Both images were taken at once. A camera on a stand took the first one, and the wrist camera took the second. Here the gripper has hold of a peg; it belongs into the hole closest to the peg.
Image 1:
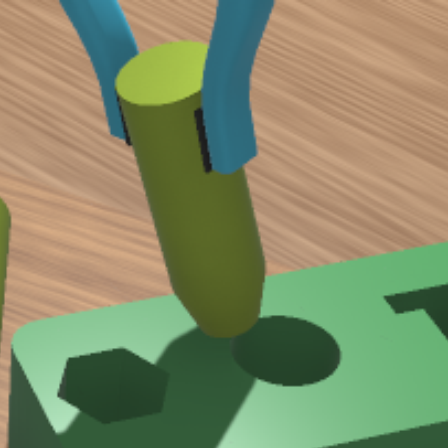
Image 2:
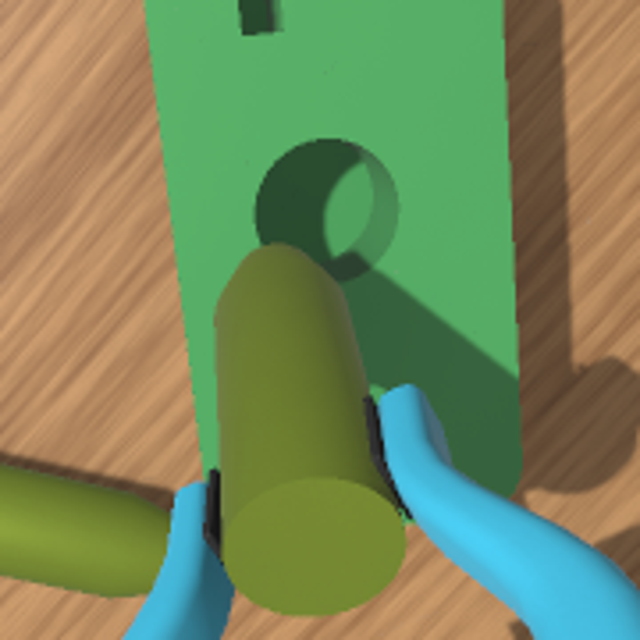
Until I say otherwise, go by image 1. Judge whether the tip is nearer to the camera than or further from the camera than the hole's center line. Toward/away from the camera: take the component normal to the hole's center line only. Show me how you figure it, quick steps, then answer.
Tip at (229, 316), hole at (285, 350)
Gap along the axis ≈ 5.3 mm
Pushed straight in, it lands at (227, 330)
Its miss has a component of 11.1 px further from the camera
Scale that way ≈ 2.11 px/mm
Offset = 11.1 / 2.11 = 5.3 mm
Answer: Further
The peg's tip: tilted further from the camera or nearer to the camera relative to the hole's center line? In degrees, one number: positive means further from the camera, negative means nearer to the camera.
5
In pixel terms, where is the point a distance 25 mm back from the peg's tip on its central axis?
(212, 252)
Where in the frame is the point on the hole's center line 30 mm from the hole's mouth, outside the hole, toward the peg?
(300, 268)
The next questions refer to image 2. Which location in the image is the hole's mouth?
(327, 212)
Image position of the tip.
(275, 281)
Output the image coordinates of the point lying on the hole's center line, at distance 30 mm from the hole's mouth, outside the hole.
(351, 231)
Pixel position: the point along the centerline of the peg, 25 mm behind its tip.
(284, 339)
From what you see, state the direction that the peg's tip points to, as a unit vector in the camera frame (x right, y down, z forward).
[-0.05, -0.53, 0.85]
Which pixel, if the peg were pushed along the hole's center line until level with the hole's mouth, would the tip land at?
(273, 277)
